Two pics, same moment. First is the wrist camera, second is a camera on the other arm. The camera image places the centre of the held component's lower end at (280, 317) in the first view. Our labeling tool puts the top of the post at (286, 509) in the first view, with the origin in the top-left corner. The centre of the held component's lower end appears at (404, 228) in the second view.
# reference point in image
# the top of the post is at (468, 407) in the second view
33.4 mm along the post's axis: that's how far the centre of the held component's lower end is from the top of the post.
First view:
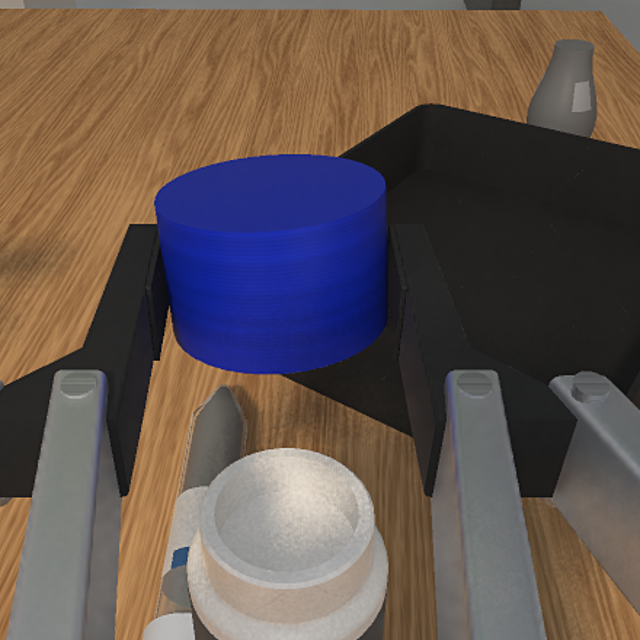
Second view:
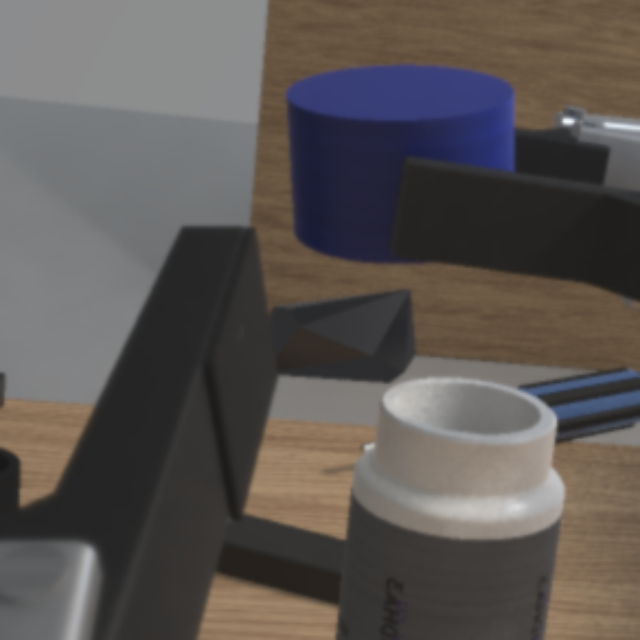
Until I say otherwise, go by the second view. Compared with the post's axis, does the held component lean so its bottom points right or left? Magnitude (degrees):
Right, 7°
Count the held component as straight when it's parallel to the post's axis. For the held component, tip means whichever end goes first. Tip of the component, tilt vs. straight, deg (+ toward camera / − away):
-5°
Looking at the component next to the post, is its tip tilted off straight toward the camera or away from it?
Its tip is tilted off away from the camera.
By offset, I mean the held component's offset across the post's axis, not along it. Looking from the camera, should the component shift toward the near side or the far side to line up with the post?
Far side
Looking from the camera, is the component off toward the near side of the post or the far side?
Near side
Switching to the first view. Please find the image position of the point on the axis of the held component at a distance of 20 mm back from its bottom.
(271, 214)
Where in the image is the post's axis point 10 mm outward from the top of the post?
(285, 472)
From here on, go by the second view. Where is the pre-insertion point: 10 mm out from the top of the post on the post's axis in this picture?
(475, 356)
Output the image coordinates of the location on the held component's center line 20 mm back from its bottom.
(401, 117)
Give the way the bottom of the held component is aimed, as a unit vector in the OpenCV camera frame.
[-0.02, 0.93, 0.38]
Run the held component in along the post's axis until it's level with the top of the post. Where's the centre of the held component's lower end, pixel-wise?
(385, 404)
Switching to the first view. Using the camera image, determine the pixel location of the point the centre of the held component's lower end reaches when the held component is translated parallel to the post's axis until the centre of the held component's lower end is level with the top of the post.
(283, 449)
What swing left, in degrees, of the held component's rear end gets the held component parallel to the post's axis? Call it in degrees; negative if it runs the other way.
-3
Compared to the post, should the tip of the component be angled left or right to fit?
Left.
